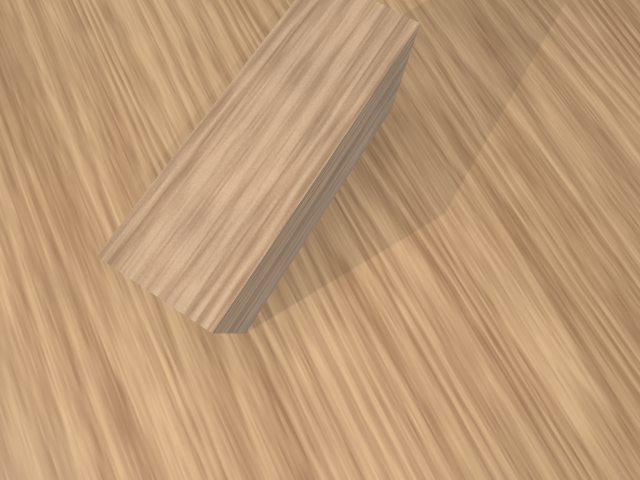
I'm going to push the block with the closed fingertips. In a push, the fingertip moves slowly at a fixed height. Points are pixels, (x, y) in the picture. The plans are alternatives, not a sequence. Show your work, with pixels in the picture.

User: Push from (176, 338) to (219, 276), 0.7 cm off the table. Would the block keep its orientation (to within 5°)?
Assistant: Center of mass: (278, 165)
The line of the push goes through the center of mass.
That leaves almost no lever to turn it.
Answer: Yes

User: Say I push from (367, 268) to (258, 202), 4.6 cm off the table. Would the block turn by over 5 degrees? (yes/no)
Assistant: Center of mass: (278, 165)
Looking along the push, its line passes 2.3 cm left of the center of mass.
Pushing on the left turns it clockwise.
Answer: yes
